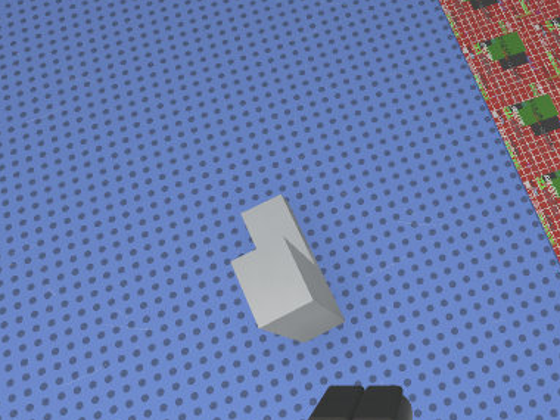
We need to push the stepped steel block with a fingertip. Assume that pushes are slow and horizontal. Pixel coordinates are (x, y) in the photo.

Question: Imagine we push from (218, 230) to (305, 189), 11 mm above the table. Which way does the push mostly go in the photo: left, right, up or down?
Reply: right

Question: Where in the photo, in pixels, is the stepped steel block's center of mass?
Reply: (291, 282)

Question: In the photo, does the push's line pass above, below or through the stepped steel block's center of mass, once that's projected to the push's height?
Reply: Above it

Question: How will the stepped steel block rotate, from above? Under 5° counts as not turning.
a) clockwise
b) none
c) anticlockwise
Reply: a
